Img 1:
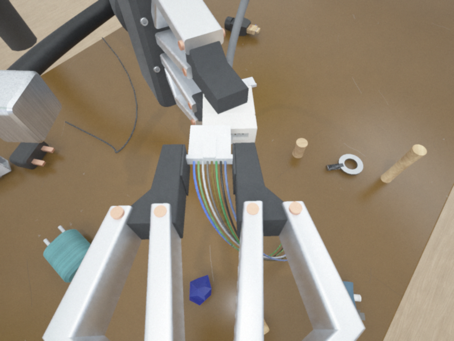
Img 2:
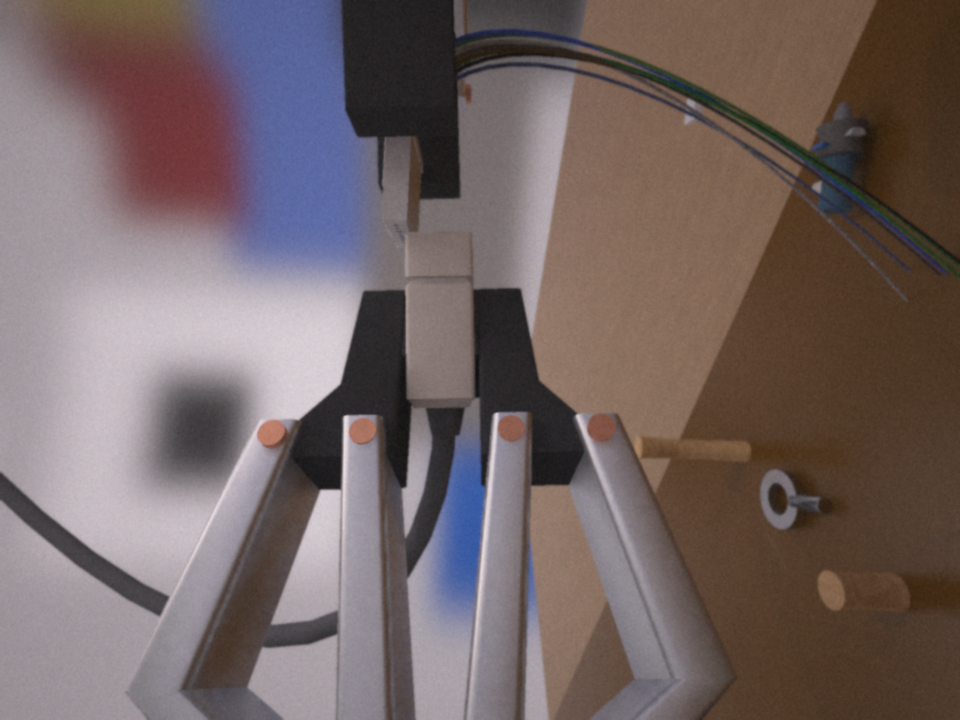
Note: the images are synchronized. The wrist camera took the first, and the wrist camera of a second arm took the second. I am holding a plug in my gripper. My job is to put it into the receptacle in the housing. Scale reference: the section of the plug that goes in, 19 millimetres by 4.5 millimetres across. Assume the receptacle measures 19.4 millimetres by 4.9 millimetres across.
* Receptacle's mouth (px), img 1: [229, 136]
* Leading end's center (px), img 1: [210, 127]
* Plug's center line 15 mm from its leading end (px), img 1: [209, 153]
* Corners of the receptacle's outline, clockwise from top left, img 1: [210, 134], [248, 133], [248, 139], [211, 140]
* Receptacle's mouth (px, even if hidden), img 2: [443, 251]
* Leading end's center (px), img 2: [401, 235]
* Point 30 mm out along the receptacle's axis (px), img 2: [441, 117]
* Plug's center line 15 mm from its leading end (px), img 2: [405, 161]
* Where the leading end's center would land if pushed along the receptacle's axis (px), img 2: [401, 238]
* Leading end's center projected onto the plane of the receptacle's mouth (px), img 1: [210, 126]
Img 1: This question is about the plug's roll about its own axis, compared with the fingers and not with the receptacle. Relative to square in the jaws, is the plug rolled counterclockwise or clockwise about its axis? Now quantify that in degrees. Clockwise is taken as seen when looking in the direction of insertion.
0°
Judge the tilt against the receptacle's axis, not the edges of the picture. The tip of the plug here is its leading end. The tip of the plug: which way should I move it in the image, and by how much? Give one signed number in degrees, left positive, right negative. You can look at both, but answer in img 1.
2°
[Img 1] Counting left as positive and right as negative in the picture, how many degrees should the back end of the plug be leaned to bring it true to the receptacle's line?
-2°
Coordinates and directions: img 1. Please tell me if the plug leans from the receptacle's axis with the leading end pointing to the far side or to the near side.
Near side
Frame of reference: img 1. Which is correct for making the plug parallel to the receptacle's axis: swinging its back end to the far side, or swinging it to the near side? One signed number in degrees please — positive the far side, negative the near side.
-4
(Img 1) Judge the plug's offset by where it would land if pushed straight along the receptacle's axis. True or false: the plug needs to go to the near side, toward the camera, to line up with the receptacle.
False
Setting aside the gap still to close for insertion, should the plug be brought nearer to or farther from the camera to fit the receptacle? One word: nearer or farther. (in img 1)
farther
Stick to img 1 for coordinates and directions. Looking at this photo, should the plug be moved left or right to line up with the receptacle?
It should be moved right.
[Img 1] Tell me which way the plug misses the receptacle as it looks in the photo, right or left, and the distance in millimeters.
Left, 9 millimeters
